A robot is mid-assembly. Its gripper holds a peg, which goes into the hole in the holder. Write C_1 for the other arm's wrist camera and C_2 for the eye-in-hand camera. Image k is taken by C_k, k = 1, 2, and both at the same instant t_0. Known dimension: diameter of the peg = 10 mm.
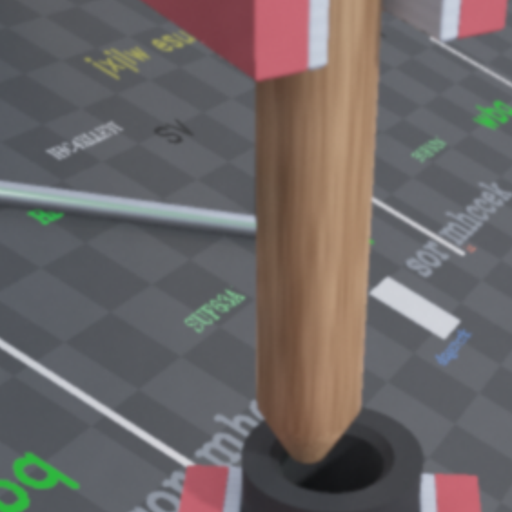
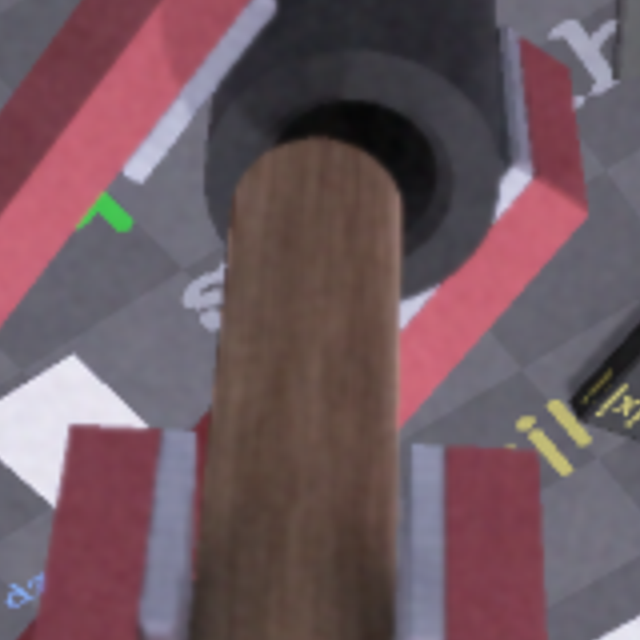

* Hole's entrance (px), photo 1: (332, 455)
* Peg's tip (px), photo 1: (307, 452)
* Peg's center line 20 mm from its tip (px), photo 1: (311, 272)
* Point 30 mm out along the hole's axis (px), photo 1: (343, 171)
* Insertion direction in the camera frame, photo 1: [-0.01, 0.78, 0.63]
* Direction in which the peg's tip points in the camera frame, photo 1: [-0.01, 0.78, 0.63]
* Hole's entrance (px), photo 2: (351, 183)
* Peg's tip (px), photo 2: (319, 162)
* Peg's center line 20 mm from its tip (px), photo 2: (308, 346)
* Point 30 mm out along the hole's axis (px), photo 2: (339, 474)
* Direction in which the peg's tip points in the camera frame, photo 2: [0.07, -0.60, 0.80]
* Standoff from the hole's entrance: 0.01 cm
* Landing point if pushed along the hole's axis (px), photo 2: (319, 161)
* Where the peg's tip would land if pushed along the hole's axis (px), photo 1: (307, 453)

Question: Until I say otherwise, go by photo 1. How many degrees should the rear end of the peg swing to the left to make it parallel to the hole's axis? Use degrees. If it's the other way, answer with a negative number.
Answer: 0

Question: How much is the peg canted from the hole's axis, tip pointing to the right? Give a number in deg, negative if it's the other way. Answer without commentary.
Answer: 0

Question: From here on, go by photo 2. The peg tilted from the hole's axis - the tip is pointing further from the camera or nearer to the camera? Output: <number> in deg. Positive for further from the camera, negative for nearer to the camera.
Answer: 0
